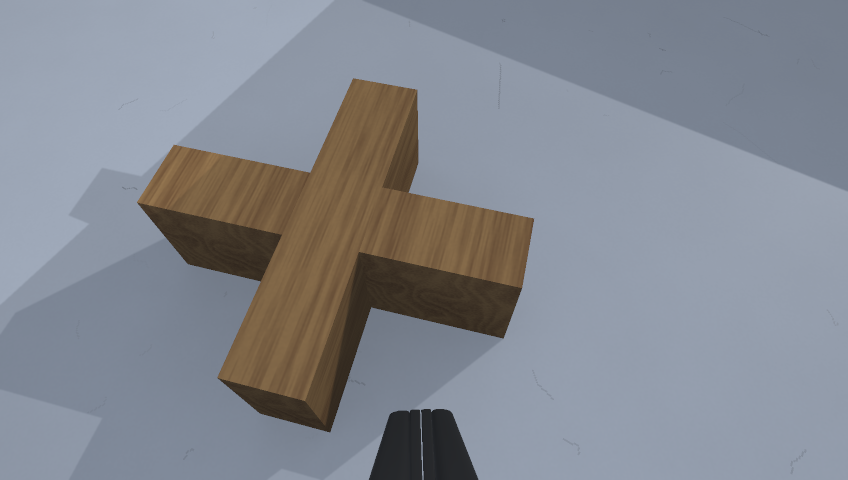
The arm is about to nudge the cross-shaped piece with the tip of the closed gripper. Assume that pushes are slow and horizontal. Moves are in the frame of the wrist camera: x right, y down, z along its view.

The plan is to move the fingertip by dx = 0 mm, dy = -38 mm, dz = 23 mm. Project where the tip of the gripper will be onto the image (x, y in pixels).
[421, 223]

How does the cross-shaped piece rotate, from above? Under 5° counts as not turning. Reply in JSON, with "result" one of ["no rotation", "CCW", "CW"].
{"result": "CCW"}

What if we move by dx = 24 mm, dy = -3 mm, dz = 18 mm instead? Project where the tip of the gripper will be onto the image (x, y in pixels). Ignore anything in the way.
[524, 375]

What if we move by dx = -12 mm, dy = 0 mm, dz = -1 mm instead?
[355, 419]
